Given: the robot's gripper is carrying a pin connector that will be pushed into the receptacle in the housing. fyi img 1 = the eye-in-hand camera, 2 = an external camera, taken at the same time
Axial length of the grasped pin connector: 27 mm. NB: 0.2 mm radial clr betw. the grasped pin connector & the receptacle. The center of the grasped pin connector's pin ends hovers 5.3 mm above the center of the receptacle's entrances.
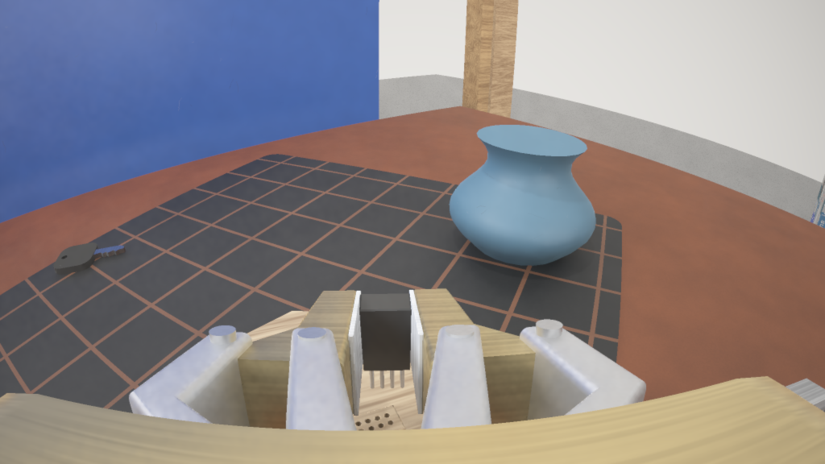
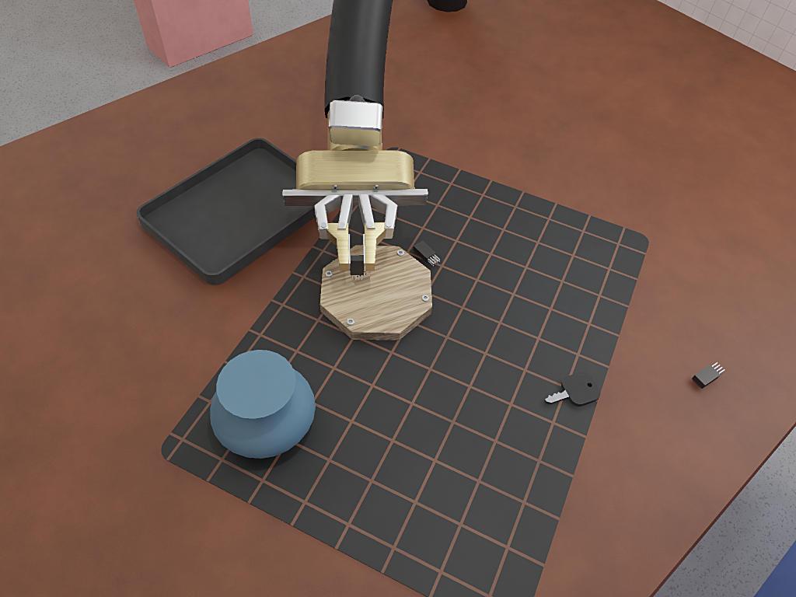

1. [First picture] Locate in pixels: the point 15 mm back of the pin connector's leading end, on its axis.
[386, 341]

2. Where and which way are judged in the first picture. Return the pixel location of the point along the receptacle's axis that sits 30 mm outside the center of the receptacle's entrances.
[368, 335]

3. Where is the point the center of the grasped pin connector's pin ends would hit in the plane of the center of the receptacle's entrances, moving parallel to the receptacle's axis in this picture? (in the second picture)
[357, 282]

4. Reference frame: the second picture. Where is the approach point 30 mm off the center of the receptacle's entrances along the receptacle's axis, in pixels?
[361, 251]

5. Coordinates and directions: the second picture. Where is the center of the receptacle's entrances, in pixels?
[361, 274]

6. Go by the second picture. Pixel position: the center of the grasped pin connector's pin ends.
[357, 278]

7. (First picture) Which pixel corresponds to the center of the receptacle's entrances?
[374, 422]

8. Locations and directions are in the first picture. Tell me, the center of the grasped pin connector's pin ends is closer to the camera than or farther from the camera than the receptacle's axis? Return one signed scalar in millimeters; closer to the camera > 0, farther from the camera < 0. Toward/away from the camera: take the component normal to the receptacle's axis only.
-8.8

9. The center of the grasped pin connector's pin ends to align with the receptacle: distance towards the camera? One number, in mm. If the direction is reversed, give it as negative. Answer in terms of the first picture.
+8.8

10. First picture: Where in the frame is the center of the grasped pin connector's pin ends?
[387, 383]

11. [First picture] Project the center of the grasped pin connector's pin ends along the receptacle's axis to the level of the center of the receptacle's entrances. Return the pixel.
[387, 396]

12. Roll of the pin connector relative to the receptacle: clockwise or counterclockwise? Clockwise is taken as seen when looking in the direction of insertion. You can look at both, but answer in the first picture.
clockwise

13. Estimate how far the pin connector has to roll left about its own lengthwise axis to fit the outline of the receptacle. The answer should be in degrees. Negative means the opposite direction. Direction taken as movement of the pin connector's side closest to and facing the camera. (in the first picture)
-20

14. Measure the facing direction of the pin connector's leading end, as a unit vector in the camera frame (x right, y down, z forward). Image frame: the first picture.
[-0.02, 0.88, 0.47]

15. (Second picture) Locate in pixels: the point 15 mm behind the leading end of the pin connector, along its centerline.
[357, 267]

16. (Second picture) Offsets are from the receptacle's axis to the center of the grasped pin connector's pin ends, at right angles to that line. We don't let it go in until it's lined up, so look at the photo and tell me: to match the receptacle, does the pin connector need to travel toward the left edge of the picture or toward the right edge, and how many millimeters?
Toward the right edge, 3.4 mm

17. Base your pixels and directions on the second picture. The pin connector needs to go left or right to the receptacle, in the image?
Right

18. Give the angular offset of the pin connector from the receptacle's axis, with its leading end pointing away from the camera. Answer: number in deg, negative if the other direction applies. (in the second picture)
0
